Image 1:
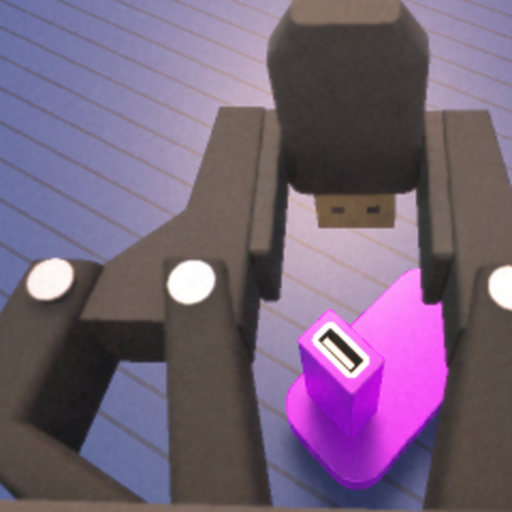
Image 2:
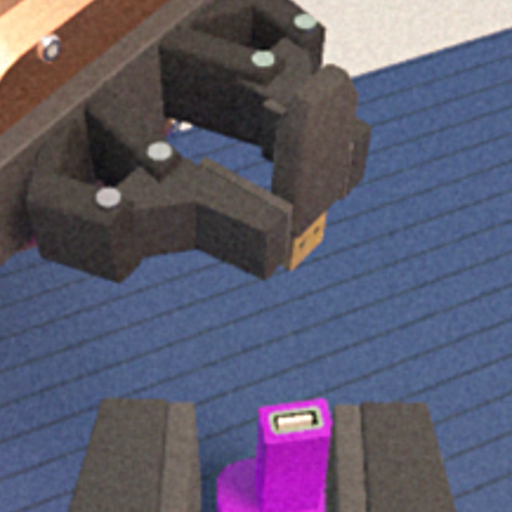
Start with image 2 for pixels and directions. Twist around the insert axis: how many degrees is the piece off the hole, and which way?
43°, counterclockwise
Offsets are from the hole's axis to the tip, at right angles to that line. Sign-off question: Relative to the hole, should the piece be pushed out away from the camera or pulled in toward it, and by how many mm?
Out away from the camera, 1.2 mm
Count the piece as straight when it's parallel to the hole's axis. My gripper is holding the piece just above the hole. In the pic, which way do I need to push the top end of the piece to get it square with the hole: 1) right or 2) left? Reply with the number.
2
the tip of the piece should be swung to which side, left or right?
right
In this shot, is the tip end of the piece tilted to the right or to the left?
It's tilted to the left.
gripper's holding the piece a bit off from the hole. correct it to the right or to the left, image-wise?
to the right
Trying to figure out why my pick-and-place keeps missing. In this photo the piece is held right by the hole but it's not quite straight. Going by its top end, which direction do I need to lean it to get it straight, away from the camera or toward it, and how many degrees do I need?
Toward the camera, 2°
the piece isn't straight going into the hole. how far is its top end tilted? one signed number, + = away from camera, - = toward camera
+2°
